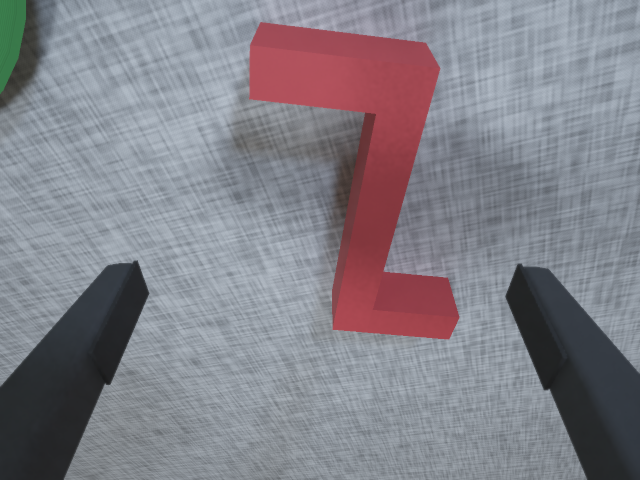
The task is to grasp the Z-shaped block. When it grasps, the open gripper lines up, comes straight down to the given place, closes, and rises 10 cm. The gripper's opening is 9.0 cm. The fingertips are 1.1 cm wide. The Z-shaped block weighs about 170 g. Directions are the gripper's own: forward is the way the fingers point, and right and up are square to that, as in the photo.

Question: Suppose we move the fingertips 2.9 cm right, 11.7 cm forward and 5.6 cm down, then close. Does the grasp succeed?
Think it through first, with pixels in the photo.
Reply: Open fingertips: [296, 198] and [467, 199]
Their height above the table: 1.2 cm
Way in: clear.
The fingers overlap it by 2.2 cm from their tips.
Width at the pads: 2.2 cm
Once gripped, the pads press on it about 5° from head-on.
Weight: about 170 g
Center of mass: [371, 209], 0.3 cm horizontally from the middle of where it's gripped
The pads can hold that.
Answer: Yes.

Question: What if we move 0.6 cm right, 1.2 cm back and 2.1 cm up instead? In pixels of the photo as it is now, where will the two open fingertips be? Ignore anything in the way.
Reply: [124, 244] and [589, 248]

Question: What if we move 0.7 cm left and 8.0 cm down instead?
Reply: [181, 435] and [430, 439]

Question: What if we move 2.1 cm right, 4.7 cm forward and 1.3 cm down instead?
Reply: [256, 209] and [518, 211]

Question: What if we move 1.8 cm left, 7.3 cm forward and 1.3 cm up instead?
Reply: [151, 107] and [405, 108]
